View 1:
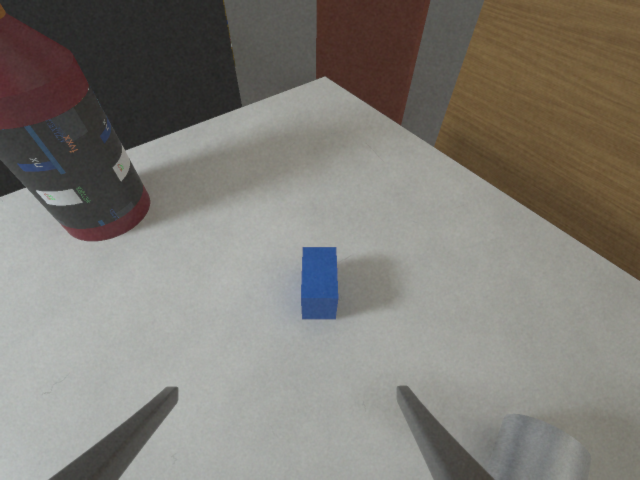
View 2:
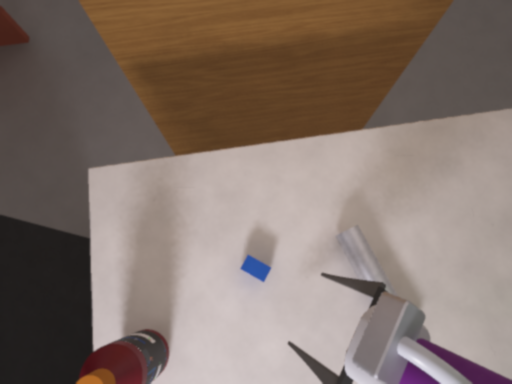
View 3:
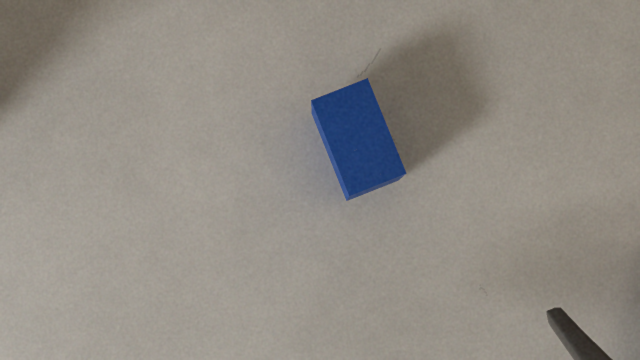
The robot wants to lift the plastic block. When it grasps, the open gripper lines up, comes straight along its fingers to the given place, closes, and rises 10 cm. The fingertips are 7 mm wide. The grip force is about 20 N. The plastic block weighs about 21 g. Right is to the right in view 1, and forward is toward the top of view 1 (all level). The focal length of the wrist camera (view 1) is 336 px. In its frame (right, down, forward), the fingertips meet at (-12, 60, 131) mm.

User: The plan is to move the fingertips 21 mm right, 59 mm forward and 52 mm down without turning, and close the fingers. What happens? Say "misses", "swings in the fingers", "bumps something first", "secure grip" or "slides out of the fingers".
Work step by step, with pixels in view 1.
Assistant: Open fingertips: (263, 312) and (399, 312)
Their height above the table: 9 mm
Way in: clear.
The fingers overlap it by 6 mm from their tips.
They meet a corner or a slope.
That's too steep for friction to hold.
Answer: slides out of the fingers

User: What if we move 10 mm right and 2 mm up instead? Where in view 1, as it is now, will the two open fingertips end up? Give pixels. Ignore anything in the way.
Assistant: (202, 392) and (423, 392)

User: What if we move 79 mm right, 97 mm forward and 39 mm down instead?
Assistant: (355, 251) and (483, 252)

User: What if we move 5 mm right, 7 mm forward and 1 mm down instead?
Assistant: (197, 375) and (406, 375)

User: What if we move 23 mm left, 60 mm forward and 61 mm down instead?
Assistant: (196, 316) and (329, 316)

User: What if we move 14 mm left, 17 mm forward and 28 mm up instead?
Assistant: (125, 320) and (366, 321)

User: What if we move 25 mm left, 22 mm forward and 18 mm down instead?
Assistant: (148, 352) and (329, 352)

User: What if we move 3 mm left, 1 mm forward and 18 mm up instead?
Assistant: (154, 377) and (397, 376)

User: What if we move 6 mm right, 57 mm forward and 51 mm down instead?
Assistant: (238, 314) and (376, 314)
